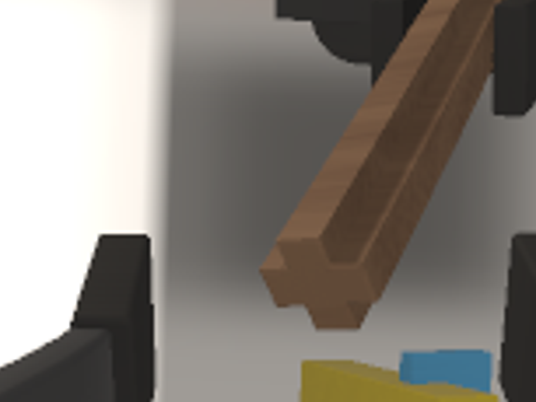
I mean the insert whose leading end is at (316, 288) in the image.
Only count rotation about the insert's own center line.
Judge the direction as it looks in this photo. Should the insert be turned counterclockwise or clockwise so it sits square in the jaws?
clockwise
